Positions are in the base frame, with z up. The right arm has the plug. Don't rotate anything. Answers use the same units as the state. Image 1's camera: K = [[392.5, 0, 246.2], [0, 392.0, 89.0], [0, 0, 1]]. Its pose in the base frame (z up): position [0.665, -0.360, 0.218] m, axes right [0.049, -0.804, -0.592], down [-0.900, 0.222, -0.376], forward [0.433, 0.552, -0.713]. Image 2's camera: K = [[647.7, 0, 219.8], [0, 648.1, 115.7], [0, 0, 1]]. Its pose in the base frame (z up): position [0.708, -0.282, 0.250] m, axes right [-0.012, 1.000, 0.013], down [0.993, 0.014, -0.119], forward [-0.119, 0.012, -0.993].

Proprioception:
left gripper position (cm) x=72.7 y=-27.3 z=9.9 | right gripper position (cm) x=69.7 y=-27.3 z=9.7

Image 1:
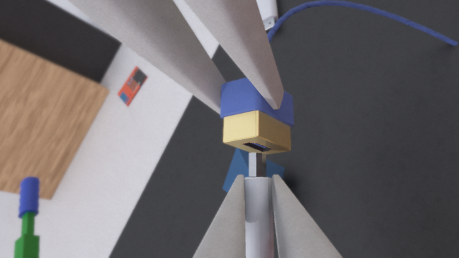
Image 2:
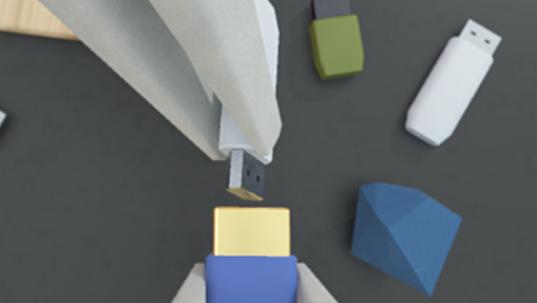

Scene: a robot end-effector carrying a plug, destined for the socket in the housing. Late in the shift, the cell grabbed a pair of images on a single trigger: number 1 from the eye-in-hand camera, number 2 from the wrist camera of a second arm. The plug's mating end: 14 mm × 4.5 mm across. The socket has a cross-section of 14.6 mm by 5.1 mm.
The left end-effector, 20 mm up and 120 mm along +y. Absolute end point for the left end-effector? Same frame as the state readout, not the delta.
x=72.7 y=-15.3 z=11.9
